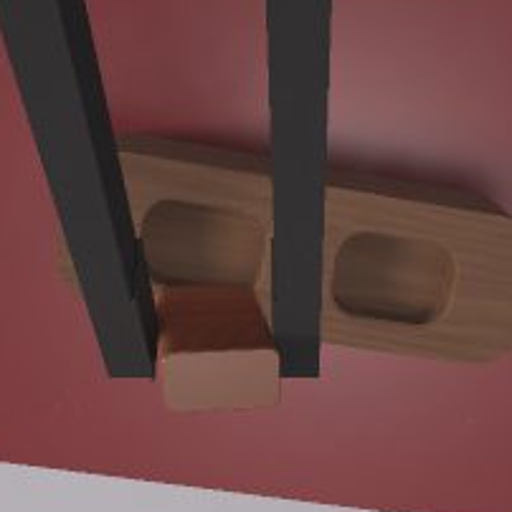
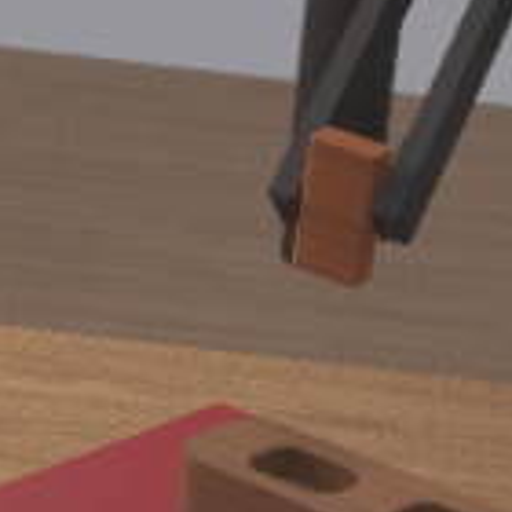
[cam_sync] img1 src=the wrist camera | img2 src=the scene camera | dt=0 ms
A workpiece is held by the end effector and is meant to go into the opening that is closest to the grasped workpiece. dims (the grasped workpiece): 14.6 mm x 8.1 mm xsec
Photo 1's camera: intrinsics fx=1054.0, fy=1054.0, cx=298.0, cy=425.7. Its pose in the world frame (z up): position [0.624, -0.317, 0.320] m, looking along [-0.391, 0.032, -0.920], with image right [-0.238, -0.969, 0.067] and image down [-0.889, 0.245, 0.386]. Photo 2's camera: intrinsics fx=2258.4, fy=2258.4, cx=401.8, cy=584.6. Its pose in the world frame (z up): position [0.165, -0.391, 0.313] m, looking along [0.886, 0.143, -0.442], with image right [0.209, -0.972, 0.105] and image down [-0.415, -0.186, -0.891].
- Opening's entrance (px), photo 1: [204, 250]
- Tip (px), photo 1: [206, 311]
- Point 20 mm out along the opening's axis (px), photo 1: [202, 278]
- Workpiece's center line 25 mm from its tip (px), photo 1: [220, 374]
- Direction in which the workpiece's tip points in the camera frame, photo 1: [-0.15, -0.42, 0.90]
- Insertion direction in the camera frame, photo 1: [-0.07, -0.39, 0.92]
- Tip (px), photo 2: [330, 272]
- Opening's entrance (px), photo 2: [305, 468]
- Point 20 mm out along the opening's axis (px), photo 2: [314, 377]
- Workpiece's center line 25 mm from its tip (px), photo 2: [350, 152]
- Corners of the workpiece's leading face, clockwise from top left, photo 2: [288, 266], [308, 255], [372, 277], [354, 289]
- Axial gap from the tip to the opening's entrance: 42 mm
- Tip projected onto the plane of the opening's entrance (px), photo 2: [312, 468]
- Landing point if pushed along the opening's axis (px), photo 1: [209, 245]
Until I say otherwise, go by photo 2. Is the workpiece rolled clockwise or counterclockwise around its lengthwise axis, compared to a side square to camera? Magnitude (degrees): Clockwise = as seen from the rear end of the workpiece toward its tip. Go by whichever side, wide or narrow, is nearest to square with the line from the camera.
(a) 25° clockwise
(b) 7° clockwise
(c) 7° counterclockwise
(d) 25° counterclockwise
a
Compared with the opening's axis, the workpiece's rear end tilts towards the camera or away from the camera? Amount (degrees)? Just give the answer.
Towards, 4°
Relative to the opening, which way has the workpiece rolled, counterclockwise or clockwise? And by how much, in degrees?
Counterclockwise, 10°
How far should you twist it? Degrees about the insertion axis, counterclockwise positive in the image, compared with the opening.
-10
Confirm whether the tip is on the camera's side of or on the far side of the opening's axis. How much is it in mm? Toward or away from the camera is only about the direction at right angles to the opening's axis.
0 mm
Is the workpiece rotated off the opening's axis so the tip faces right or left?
Left
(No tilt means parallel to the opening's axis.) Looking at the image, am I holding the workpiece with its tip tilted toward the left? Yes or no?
Yes
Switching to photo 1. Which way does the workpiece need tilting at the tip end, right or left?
Right
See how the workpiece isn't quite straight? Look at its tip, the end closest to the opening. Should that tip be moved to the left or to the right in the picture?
Right
